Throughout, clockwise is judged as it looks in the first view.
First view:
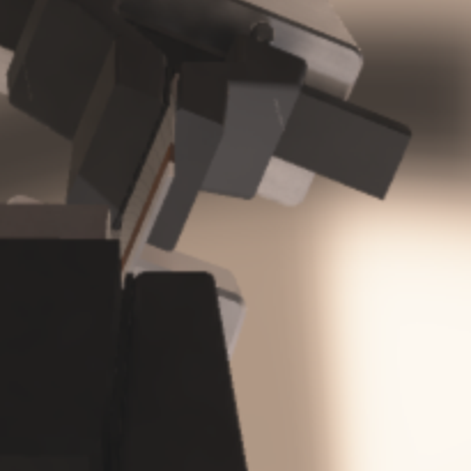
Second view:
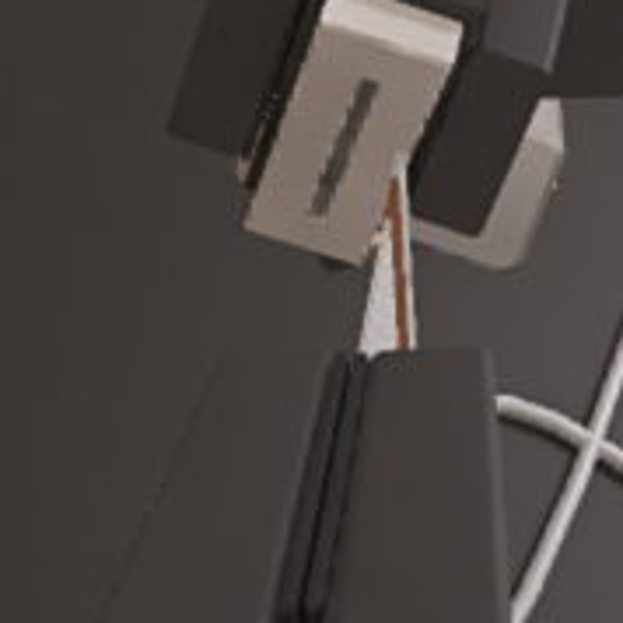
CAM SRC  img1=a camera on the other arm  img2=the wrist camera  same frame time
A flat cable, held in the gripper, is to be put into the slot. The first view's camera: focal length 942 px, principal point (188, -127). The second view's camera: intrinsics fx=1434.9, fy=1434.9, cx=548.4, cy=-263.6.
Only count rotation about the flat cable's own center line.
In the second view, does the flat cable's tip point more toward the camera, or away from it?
Away
